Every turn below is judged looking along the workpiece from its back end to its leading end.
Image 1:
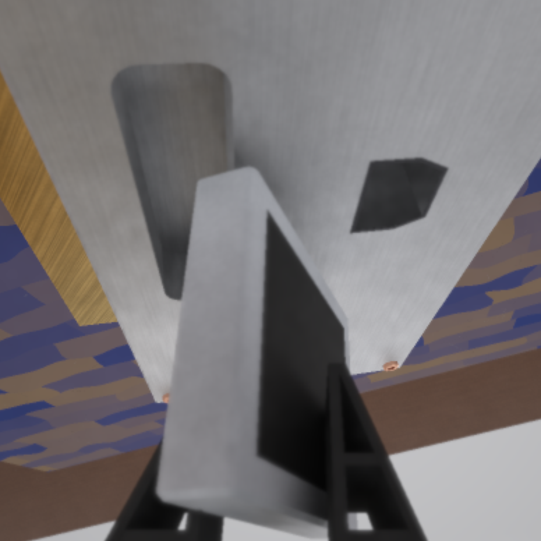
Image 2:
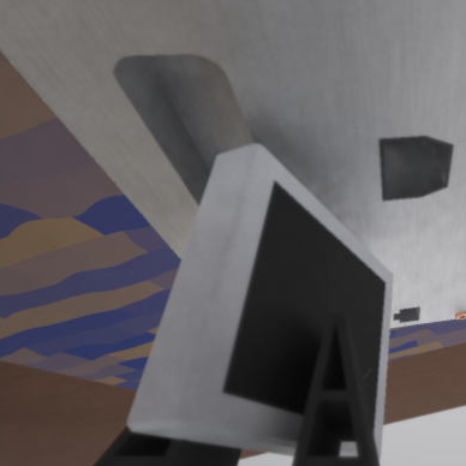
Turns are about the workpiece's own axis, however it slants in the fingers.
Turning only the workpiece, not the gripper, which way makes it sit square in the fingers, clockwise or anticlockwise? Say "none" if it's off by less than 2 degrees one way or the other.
Clockwise
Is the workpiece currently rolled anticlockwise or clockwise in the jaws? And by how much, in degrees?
19.9 degrees anticlockwise
